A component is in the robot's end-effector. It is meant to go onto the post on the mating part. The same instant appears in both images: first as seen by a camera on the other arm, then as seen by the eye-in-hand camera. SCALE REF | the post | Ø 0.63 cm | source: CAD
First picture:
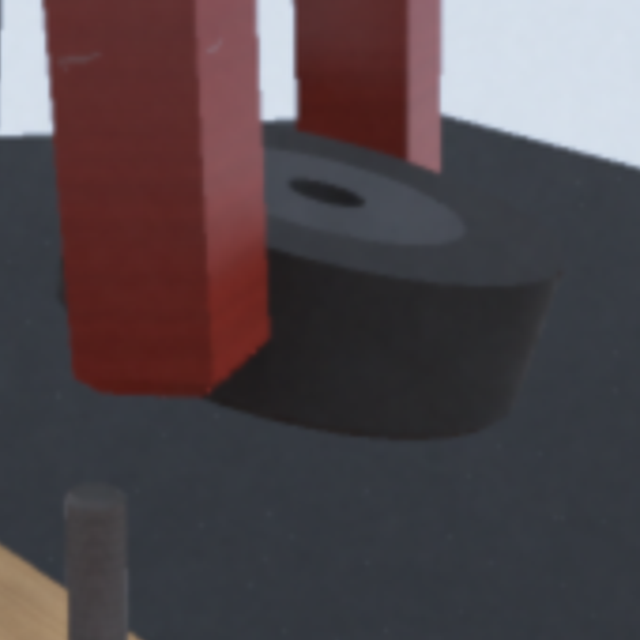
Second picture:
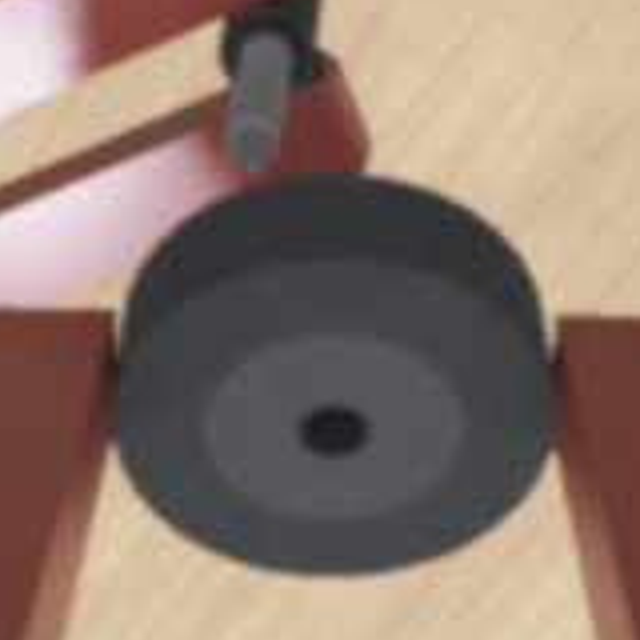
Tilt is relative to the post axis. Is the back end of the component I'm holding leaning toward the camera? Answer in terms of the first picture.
Yes.
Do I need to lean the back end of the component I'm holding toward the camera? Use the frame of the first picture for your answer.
No.
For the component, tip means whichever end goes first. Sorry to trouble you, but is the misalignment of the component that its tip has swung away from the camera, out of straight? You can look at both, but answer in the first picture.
Yes
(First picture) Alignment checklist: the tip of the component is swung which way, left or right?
left
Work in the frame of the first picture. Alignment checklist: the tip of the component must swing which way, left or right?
right
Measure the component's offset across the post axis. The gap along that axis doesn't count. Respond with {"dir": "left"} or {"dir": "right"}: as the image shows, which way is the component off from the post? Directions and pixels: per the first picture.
{"dir": "right"}
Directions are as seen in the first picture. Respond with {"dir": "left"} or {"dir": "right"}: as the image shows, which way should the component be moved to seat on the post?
{"dir": "left"}
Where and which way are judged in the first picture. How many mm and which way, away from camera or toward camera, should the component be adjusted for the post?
3.4 mm toward the camera.
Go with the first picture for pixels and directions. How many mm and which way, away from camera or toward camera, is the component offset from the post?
3.4 mm away from the camera.
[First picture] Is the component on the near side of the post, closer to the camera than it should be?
No
